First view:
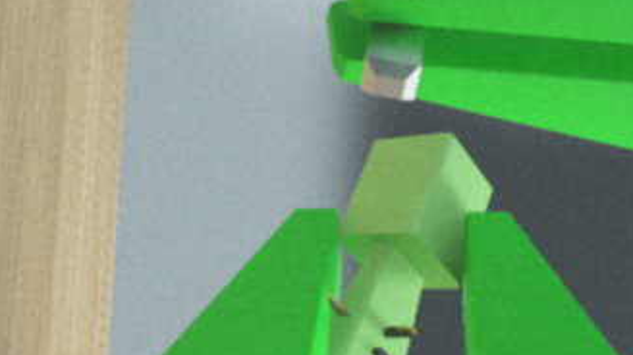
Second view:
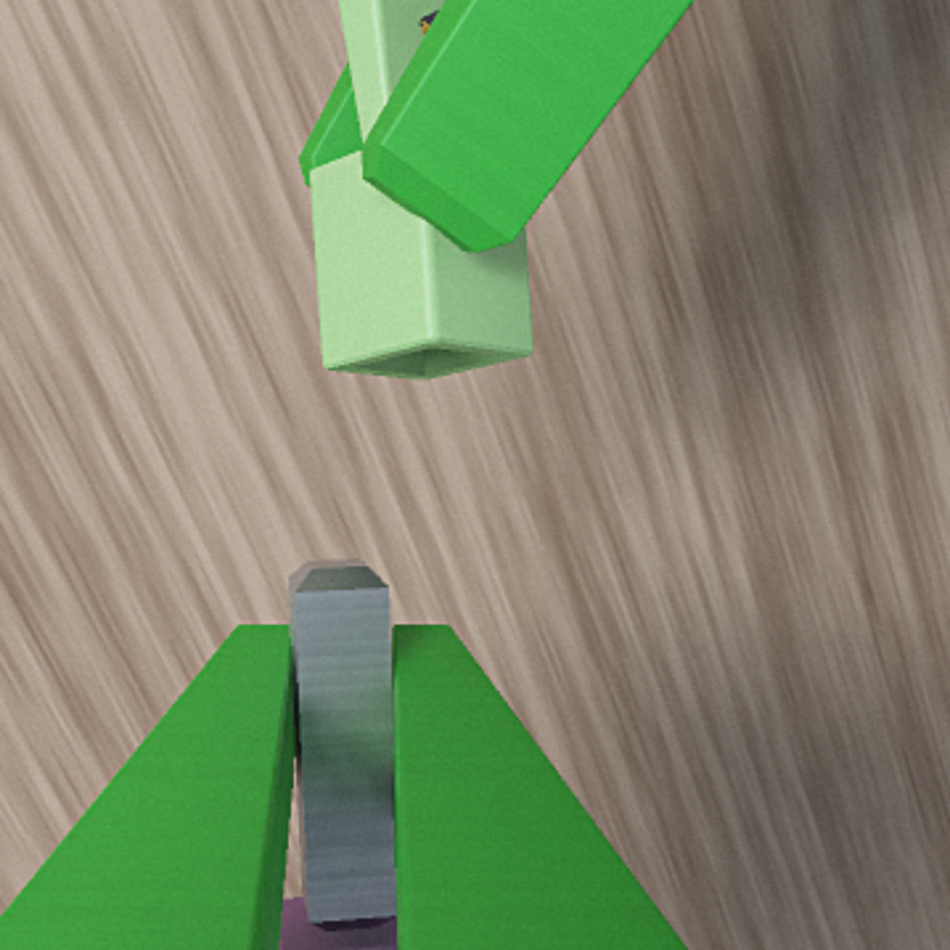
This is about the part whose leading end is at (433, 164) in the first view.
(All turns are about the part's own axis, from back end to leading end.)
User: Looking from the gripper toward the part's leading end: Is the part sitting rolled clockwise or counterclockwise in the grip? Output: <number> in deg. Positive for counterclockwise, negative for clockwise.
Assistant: +31

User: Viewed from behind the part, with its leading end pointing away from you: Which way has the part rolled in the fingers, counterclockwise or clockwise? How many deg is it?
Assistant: counterclockwise, 31°
